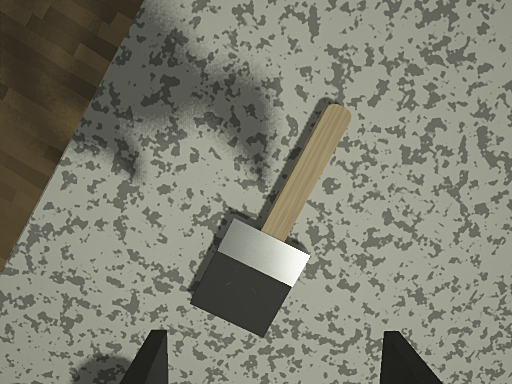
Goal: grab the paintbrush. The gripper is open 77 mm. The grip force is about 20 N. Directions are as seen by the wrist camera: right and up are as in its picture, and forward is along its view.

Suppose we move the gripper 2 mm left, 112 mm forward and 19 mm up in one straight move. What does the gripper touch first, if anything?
Nothing

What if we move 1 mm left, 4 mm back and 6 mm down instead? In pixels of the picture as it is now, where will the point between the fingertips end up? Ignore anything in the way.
(272, 380)

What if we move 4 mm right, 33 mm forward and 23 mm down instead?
(279, 374)

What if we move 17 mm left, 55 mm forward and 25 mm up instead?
(237, 259)

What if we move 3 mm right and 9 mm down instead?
(284, 383)

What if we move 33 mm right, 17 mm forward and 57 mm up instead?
(354, 199)

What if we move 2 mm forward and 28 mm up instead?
(275, 280)

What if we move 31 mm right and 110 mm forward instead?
(311, 279)
